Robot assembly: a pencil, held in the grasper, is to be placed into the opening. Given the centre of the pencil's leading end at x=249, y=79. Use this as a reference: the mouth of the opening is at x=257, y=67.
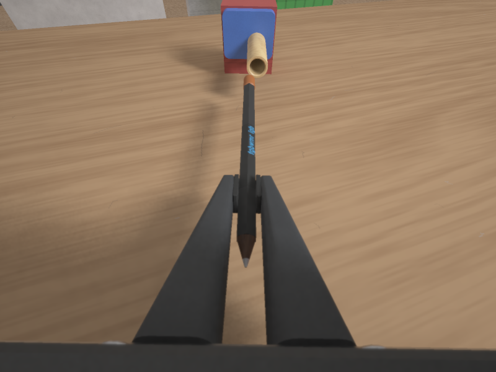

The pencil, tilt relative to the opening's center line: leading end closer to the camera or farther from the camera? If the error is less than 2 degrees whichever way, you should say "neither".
neither
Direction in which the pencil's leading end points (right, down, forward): [0.01, -0.75, 0.67]
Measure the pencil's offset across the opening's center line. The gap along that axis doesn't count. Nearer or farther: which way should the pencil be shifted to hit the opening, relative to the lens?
Nearer
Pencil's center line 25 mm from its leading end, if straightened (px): x=248, y=97
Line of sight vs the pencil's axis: 24 degrees
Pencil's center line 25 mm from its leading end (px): x=248, y=96
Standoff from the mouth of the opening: 15.8 mm
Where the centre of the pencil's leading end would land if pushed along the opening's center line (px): x=249, y=70
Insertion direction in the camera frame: [0.01, -0.76, 0.65]
